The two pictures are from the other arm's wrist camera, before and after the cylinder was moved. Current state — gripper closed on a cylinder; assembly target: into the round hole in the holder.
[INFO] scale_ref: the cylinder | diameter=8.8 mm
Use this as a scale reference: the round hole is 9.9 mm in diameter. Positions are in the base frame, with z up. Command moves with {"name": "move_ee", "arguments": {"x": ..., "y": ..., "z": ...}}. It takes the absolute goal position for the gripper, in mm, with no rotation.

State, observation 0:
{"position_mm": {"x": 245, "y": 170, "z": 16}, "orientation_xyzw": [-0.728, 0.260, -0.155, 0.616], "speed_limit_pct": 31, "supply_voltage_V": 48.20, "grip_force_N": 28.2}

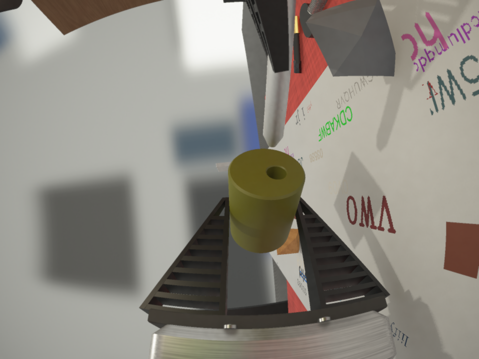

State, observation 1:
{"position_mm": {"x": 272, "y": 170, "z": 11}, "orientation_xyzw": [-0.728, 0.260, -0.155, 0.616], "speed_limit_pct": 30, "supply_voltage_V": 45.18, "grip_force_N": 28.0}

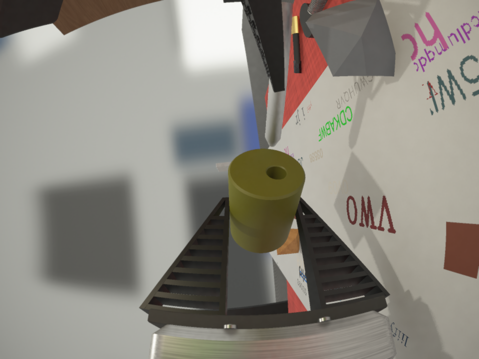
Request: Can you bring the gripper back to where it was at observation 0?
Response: {"name": "move_ee", "arguments": {"x": 245, "y": 170, "z": 16}}
